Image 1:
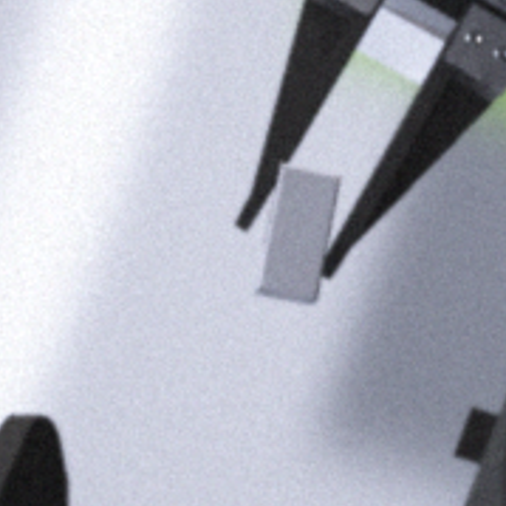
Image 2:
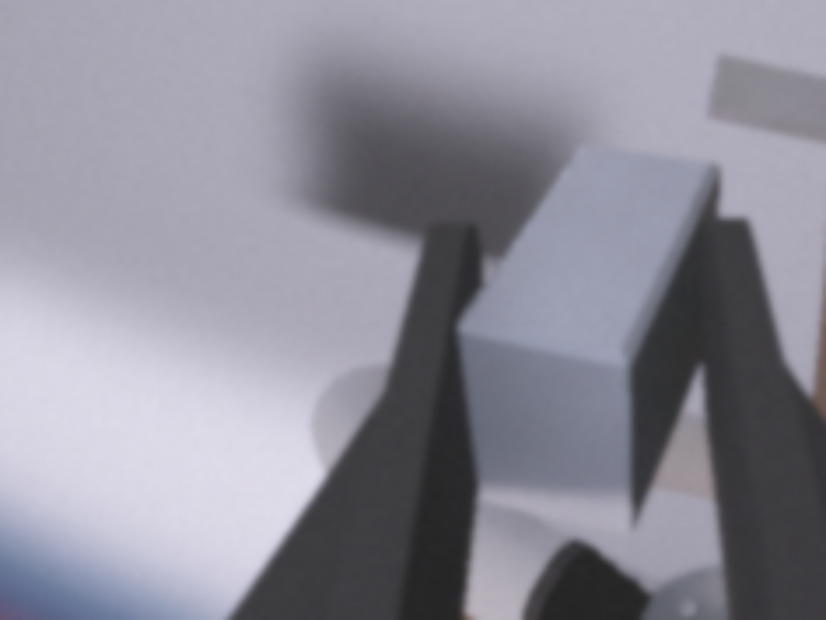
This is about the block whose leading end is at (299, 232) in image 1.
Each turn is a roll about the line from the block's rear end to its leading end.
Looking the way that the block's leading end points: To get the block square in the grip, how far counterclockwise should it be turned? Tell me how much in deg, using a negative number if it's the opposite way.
19
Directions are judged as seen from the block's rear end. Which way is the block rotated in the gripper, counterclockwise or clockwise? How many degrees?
19 deg clockwise
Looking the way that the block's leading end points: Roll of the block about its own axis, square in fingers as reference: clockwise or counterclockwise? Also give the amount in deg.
19 deg clockwise
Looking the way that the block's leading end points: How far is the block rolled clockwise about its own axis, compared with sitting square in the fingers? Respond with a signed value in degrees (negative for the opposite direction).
19
